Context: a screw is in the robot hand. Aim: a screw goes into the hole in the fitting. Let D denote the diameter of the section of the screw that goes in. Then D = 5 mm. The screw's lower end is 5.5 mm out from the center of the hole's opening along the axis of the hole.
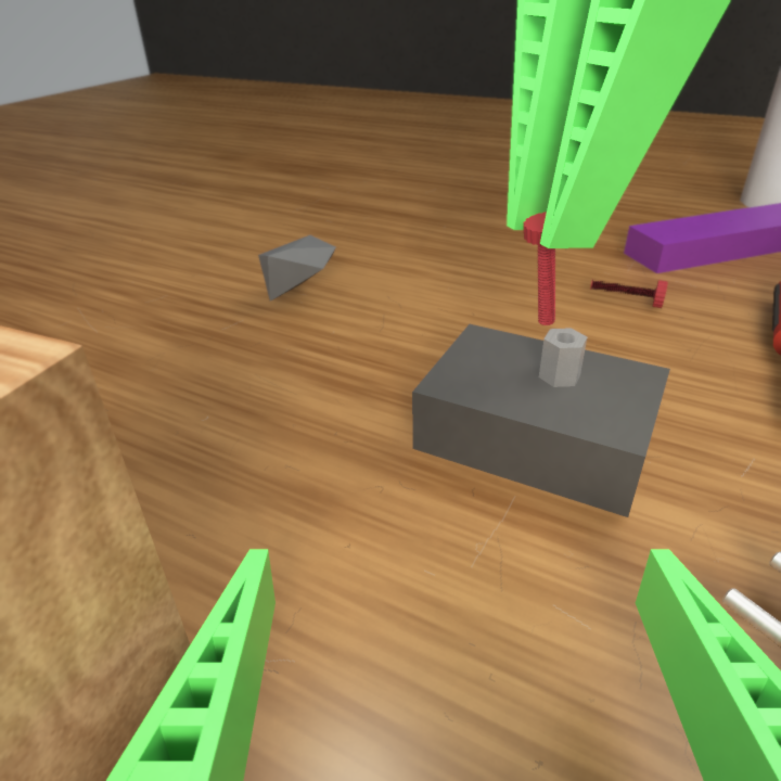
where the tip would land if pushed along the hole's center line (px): (544, 337)
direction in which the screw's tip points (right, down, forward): [0.16, 0.76, 0.63]

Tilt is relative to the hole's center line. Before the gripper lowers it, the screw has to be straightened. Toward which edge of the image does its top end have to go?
Right

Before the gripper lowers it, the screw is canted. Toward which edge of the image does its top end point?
Left
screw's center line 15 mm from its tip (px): (546, 277)
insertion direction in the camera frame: [0.02, 0.82, 0.58]
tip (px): (546, 321)

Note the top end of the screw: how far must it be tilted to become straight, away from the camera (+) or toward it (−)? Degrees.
6°

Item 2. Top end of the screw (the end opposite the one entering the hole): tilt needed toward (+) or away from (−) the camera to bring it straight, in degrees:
-6°
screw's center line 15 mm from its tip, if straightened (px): (553, 274)
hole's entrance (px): (565, 337)

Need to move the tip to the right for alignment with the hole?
yes

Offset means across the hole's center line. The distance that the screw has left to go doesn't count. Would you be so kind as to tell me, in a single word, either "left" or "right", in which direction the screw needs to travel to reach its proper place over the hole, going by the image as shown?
right
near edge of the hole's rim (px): (565, 342)
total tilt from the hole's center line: 9°
